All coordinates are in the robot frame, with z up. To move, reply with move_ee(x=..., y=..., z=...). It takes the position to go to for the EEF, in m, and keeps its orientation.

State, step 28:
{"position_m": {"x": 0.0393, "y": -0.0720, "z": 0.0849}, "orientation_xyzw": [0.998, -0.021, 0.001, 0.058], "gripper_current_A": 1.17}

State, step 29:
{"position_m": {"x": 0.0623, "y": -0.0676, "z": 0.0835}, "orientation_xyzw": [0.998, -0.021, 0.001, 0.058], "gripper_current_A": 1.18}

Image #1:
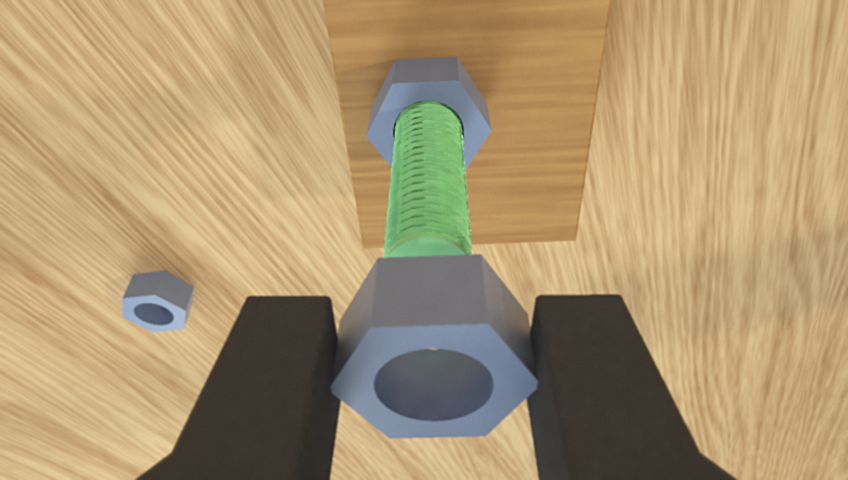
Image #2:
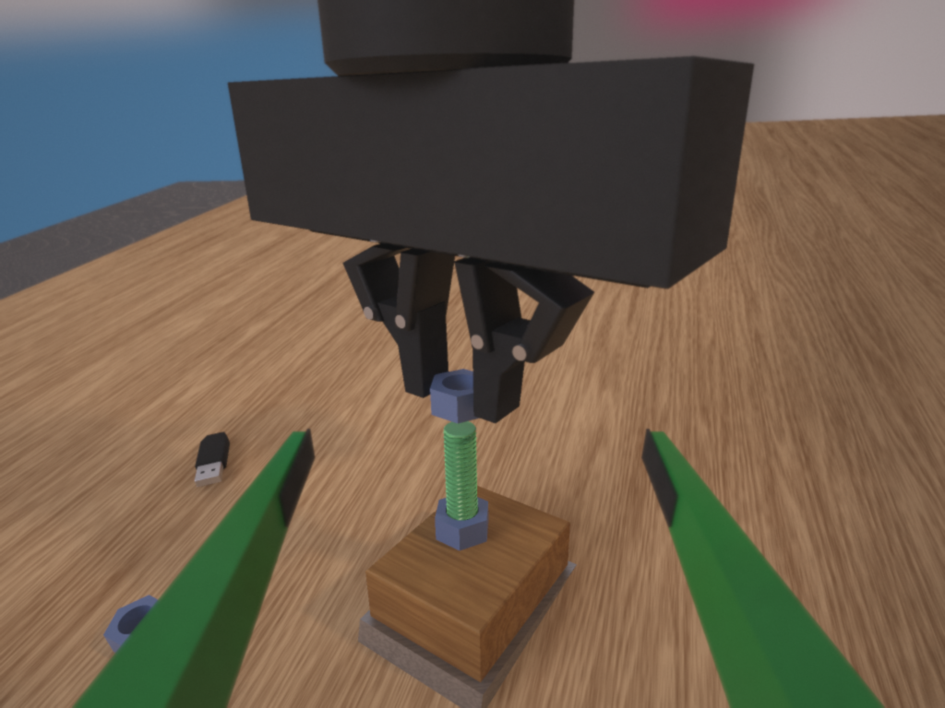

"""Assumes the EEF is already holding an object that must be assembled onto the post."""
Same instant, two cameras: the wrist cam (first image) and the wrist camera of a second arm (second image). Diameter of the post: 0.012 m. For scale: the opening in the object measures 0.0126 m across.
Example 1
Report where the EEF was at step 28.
{"x": 0.0393, "y": -0.0720, "z": 0.0849}

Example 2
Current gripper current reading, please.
1.18 A

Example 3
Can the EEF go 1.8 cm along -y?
move_ee(x=0.0623, y=-0.0856, z=0.0835)
